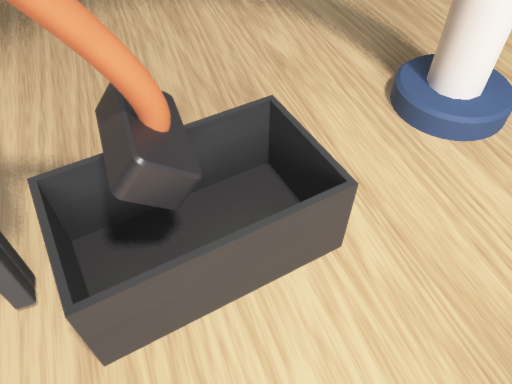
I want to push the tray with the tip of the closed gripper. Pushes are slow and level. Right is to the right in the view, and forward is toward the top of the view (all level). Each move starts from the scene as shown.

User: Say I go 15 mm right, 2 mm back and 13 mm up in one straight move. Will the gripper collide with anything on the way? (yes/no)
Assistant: no

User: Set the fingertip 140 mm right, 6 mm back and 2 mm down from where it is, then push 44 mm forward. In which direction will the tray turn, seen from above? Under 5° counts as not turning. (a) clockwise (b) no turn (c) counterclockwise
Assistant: c

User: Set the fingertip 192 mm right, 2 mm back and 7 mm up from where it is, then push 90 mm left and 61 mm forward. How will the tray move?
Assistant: It slides, and turns counterclockwise by about 35° (seen from above).

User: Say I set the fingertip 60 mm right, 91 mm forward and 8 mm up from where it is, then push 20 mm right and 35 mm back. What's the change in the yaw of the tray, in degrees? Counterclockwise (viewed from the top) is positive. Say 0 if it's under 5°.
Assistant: 0

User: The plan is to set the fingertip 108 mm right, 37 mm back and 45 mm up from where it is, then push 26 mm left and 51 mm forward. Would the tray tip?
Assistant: No
